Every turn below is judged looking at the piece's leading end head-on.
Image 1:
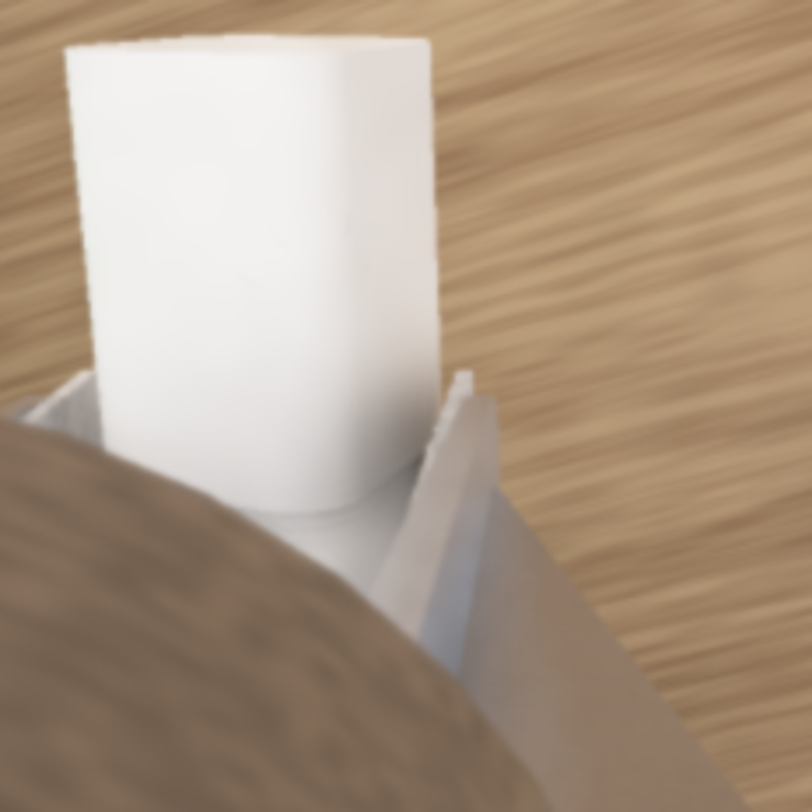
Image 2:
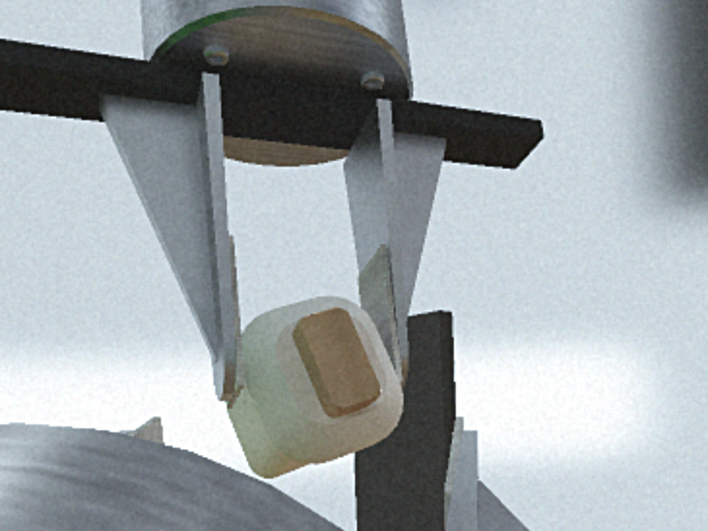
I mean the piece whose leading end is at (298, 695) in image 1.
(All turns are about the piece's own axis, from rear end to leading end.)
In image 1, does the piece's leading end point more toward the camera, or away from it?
Away
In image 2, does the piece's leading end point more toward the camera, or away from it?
Toward
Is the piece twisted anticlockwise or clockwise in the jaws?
Anticlockwise
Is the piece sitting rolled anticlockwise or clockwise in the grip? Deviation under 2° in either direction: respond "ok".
Anticlockwise
